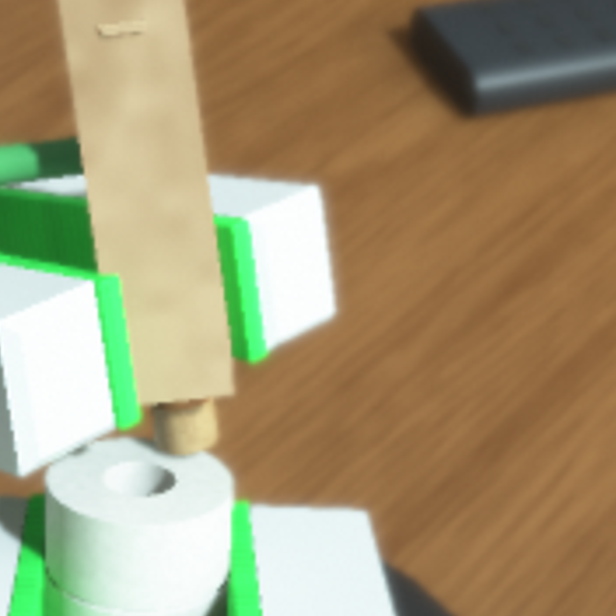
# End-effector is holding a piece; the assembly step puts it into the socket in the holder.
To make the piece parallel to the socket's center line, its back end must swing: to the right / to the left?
right

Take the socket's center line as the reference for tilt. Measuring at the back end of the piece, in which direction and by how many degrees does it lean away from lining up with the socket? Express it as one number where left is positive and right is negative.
+9.7°

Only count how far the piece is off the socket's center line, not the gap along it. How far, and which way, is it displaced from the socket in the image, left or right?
4 mm right

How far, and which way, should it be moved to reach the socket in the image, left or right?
4 mm left

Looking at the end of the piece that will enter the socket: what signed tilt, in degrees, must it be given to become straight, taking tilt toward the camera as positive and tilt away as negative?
-2.3°

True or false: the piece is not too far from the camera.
False

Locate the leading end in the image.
[187, 442]

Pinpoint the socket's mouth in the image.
[139, 479]

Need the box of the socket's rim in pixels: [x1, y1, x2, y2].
[102, 462, 175, 496]

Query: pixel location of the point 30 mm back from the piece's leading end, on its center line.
[133, 67]

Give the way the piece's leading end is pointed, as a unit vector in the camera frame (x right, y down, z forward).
[0.14, 0.97, 0.17]

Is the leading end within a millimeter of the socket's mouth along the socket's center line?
yes

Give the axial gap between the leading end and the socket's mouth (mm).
1 mm

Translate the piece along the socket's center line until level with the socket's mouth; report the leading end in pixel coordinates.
[186, 448]

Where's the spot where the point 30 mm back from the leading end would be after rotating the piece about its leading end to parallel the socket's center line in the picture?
[201, 67]
